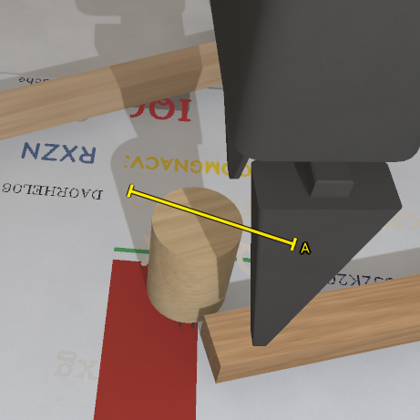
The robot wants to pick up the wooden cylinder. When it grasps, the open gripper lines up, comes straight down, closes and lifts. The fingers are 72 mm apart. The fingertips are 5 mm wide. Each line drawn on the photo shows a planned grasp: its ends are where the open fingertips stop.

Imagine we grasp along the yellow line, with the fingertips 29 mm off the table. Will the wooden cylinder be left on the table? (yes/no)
yes
